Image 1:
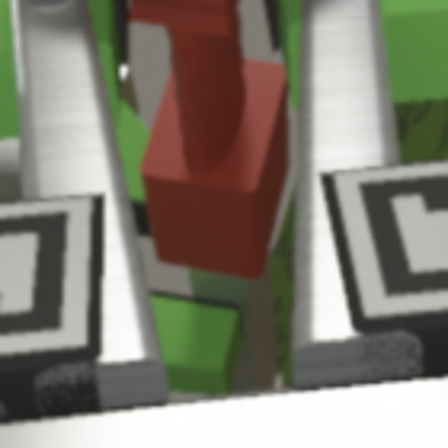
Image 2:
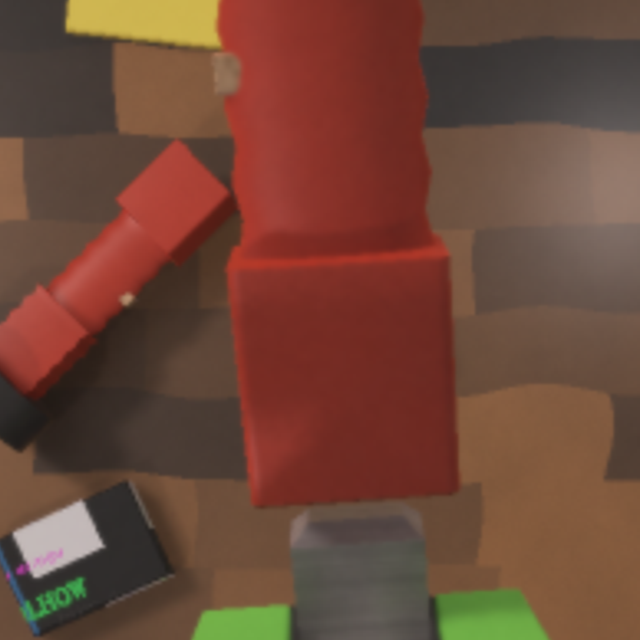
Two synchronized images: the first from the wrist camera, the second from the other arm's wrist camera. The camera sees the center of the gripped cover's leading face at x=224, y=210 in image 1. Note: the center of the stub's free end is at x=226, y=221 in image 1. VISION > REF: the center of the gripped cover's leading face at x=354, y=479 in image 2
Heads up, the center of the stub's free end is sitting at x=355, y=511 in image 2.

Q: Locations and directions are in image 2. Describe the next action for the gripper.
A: It's lined up and straight, so guide it straight on.
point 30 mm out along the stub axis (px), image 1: x=212, y=95
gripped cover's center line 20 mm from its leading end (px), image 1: x=216, y=127
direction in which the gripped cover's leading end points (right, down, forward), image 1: [0.04, 0.64, 0.77]
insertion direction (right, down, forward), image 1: [0.04, 0.64, 0.77]
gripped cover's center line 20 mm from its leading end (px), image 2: x=339, y=275
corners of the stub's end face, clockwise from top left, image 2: x=309, y=508, x=400, y=501, x=402, y=515, x=308, y=521
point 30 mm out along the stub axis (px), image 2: x=331, y=201
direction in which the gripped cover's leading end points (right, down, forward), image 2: [0.05, 0.90, 0.43]
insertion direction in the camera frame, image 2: [0.05, 0.90, 0.43]
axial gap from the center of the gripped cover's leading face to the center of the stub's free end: 3.3 mm
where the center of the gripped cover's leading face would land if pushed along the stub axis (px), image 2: x=357, y=511
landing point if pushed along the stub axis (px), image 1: x=226, y=222
